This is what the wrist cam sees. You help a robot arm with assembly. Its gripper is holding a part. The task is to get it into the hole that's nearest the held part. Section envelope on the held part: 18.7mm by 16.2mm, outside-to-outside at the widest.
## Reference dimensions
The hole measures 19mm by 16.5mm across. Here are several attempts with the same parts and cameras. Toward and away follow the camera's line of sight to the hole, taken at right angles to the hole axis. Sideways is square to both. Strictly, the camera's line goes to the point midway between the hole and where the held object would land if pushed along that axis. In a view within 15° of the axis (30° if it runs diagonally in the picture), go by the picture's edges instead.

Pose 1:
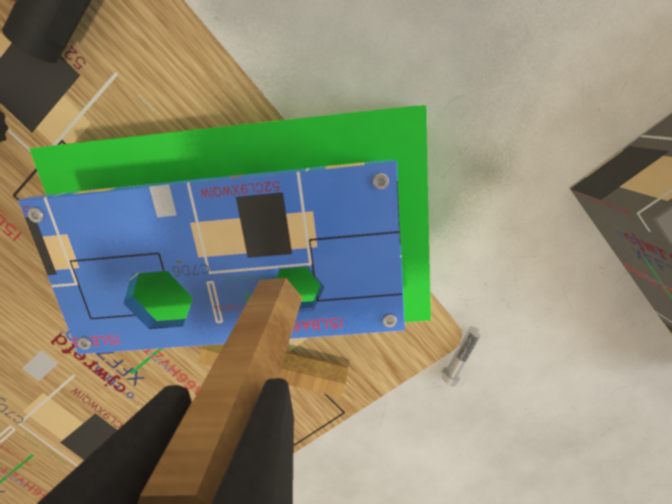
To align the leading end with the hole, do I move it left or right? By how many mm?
Right, 5.3 mm
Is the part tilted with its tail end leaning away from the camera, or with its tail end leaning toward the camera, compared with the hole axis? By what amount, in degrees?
Away, 2°

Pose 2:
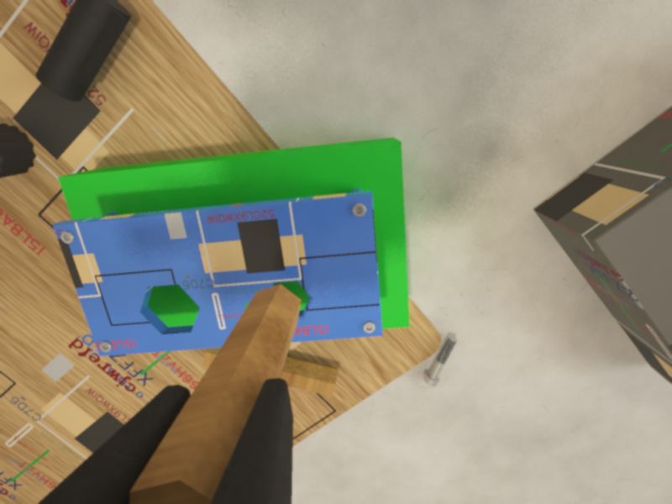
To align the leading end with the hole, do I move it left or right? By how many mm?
Right, 3.1 mm
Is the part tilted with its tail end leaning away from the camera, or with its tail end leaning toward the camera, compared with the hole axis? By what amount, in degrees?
Toward, 1°

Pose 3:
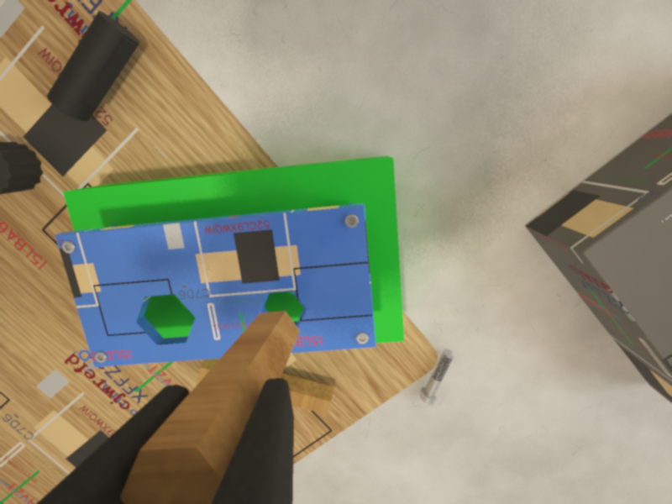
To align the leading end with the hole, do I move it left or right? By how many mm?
Left, 0.7 mm
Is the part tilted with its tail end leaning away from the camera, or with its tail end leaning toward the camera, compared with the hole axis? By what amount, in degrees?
Toward, 8°

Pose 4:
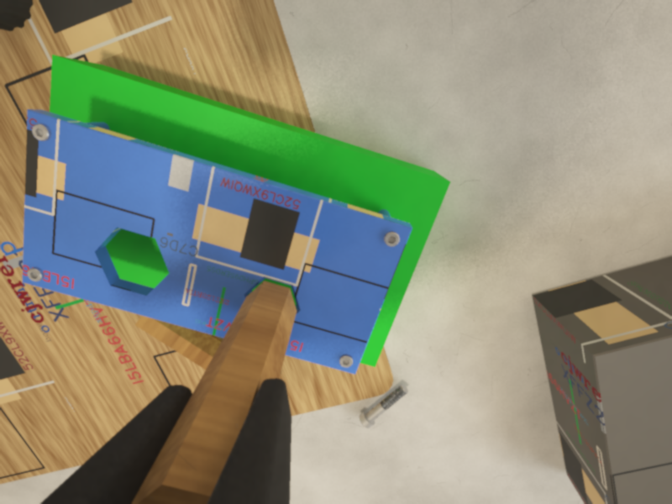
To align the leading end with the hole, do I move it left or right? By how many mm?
0.0 mm
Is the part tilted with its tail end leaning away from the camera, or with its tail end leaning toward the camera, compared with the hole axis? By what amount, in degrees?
0°

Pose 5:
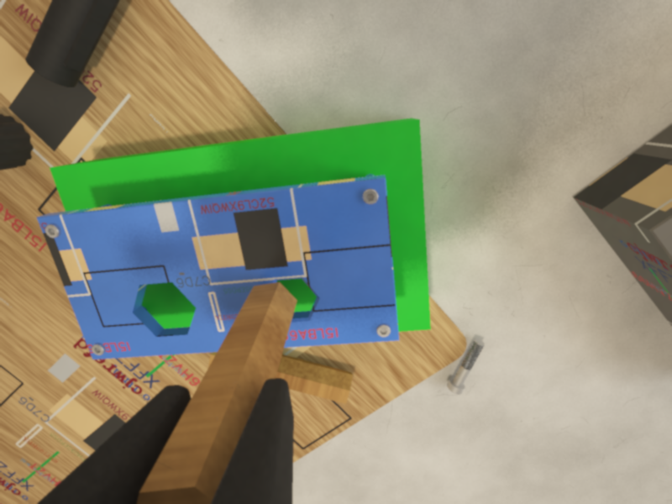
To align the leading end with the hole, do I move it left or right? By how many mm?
Right, 6.1 mm
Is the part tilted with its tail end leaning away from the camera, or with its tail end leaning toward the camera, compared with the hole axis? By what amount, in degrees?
Toward, 2°

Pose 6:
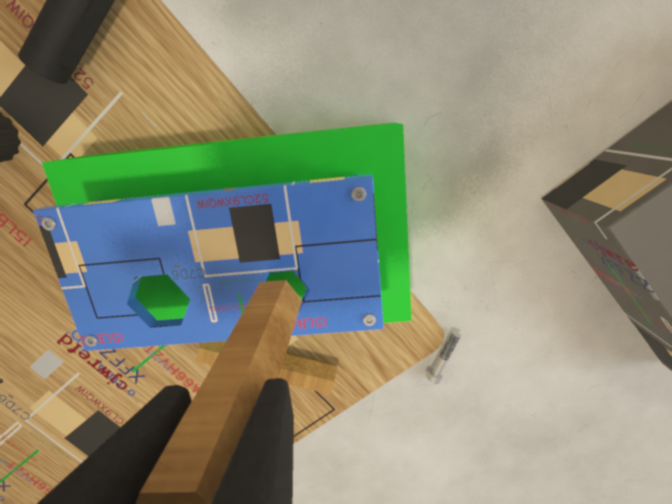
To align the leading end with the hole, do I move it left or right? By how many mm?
Right, 1.1 mm
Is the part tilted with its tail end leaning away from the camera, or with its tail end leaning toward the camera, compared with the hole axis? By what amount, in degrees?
Away, 2°

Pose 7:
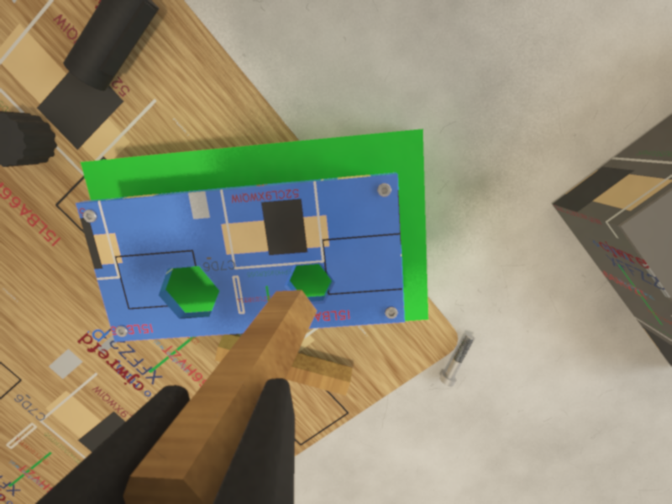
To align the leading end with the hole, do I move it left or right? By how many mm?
Right, 3.4 mm
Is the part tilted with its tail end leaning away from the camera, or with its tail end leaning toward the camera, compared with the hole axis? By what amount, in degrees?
Away, 2°

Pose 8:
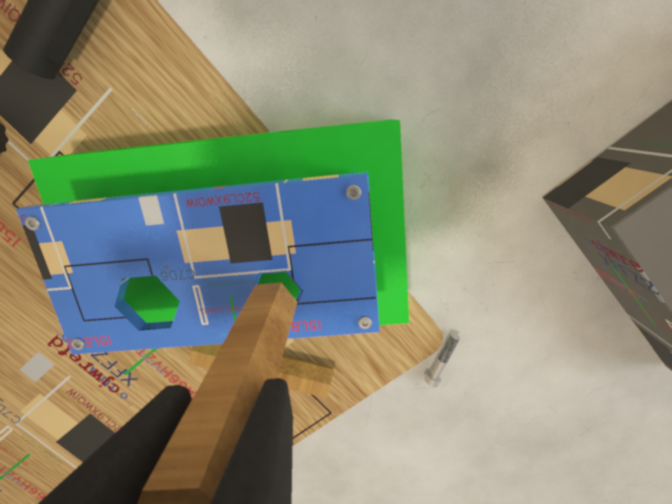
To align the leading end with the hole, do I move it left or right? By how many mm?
0.0 mm
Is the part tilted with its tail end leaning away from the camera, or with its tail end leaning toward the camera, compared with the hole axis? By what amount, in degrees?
0°
